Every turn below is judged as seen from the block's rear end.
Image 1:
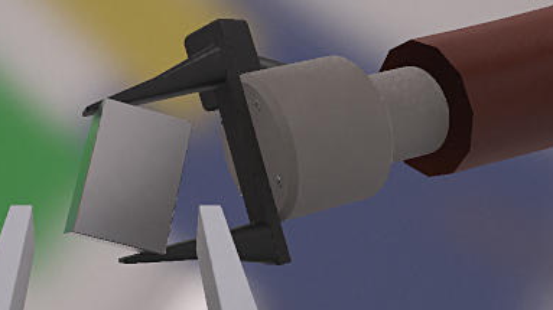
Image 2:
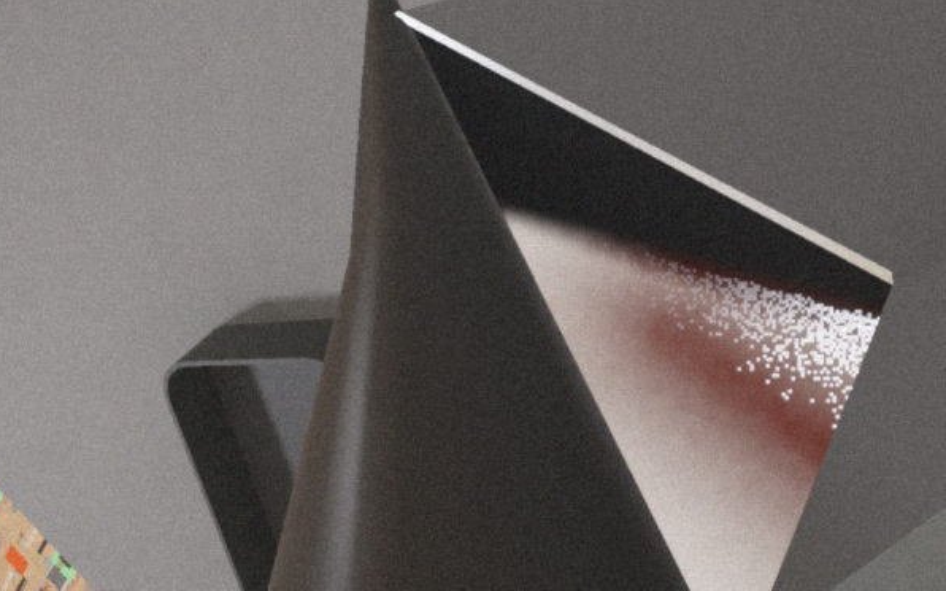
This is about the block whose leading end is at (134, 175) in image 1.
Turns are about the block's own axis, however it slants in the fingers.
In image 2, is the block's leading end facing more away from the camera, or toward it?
away
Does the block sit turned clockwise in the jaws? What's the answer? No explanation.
no
